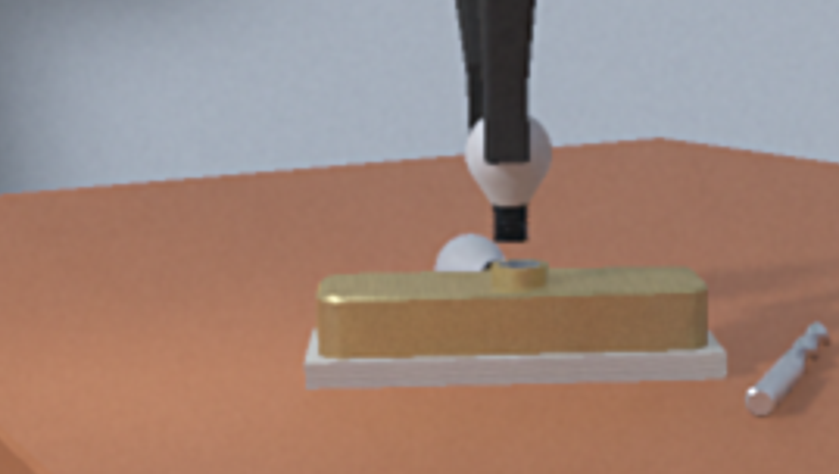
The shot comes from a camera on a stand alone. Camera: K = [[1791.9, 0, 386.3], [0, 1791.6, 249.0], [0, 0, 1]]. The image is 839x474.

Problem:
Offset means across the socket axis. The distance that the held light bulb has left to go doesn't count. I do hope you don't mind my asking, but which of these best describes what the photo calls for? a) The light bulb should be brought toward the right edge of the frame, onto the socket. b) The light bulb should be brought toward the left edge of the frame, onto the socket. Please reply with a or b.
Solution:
a

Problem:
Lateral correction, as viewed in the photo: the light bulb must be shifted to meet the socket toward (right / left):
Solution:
Right

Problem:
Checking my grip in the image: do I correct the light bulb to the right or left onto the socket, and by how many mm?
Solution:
Right, 3 mm
